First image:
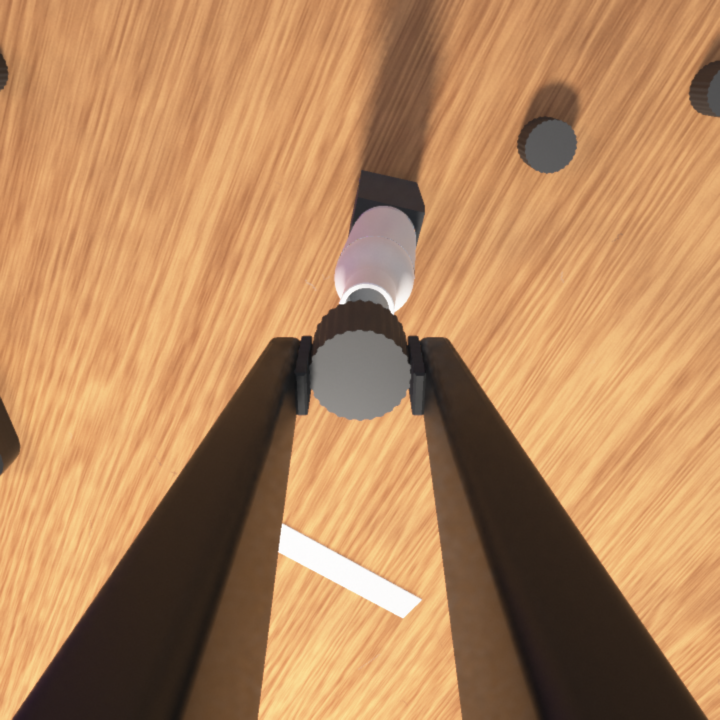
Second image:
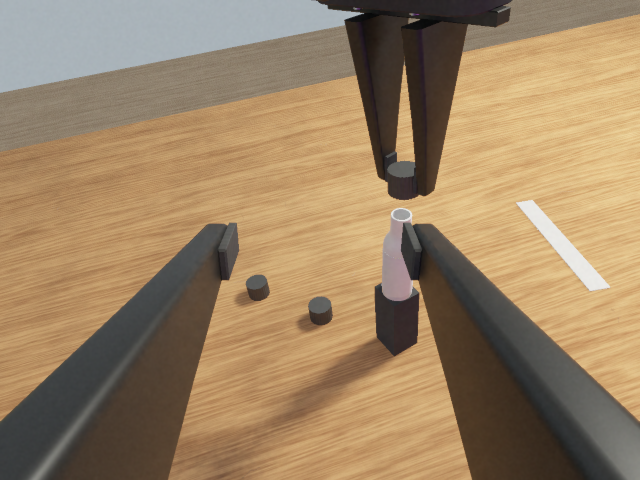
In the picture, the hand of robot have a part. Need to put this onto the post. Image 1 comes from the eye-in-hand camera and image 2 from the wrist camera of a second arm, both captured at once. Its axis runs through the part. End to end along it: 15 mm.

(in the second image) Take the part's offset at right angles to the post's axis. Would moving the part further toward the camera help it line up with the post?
Yes
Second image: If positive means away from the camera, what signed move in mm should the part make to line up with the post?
-1 mm
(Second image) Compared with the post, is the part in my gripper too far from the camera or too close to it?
It's too far from the camera.
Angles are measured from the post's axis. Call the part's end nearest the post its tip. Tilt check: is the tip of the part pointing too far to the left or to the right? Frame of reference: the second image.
right
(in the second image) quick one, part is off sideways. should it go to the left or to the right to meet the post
to the left
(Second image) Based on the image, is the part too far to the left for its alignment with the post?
No
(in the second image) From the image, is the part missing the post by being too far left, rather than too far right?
No
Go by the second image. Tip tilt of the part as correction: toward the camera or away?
As correction, the tip should be tilted 5° away from the camera.
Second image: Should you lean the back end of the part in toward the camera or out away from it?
toward
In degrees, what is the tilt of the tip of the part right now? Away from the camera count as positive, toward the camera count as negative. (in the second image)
-5°
